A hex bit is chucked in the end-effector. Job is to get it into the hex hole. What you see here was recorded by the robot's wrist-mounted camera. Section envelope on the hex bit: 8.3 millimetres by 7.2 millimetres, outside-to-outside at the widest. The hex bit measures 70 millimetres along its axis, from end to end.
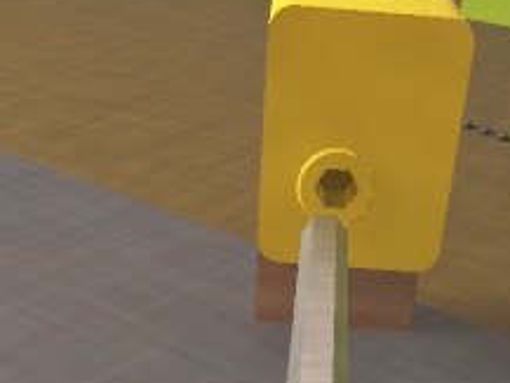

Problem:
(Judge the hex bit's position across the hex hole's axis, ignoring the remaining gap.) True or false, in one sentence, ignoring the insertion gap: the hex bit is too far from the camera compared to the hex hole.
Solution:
True, it is too far from the camera.
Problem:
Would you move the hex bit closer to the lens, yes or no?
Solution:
Yes
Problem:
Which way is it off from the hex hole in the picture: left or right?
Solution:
Left
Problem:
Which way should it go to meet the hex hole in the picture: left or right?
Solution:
Right
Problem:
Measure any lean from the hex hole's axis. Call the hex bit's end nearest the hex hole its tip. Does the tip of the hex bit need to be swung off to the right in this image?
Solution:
No.
